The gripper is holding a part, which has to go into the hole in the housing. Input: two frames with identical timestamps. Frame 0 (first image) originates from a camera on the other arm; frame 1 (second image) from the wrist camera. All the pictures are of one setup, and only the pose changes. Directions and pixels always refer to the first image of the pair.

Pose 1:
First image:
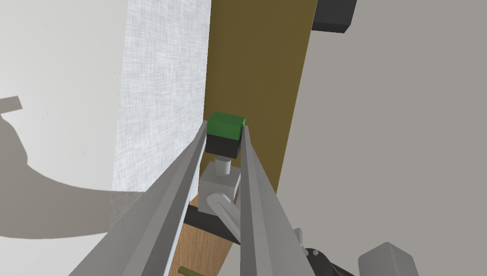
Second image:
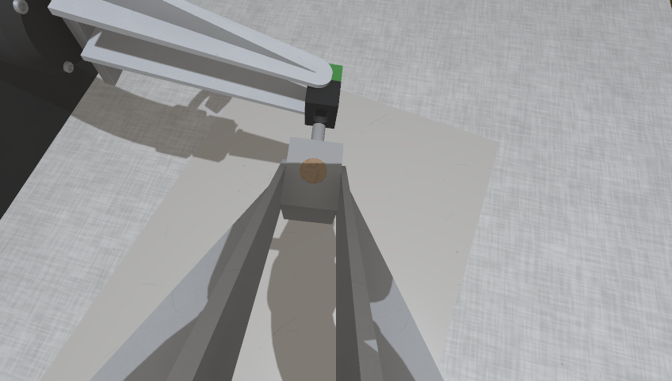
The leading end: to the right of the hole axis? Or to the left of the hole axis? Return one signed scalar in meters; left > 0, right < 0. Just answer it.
0.0000
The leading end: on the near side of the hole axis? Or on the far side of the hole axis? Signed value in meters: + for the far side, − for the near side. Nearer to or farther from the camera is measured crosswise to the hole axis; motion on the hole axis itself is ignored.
0.0000
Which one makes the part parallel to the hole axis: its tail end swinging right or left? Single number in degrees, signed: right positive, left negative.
0
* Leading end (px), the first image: (223, 158)
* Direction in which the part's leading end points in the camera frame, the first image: [0.12, -0.87, -0.47]

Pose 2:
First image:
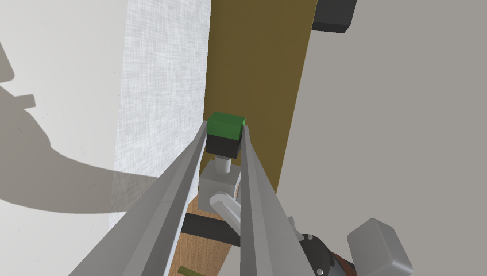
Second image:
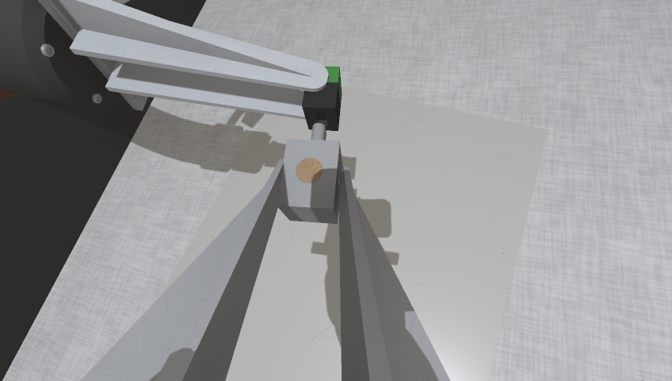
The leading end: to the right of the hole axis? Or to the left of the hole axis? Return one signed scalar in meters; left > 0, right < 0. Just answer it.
0.0000
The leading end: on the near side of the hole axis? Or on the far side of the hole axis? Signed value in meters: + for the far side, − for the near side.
-0.0001
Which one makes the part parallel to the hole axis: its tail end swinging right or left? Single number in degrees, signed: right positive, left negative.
0
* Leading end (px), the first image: (223, 156)
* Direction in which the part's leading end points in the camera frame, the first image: [0.13, -0.87, -0.47]
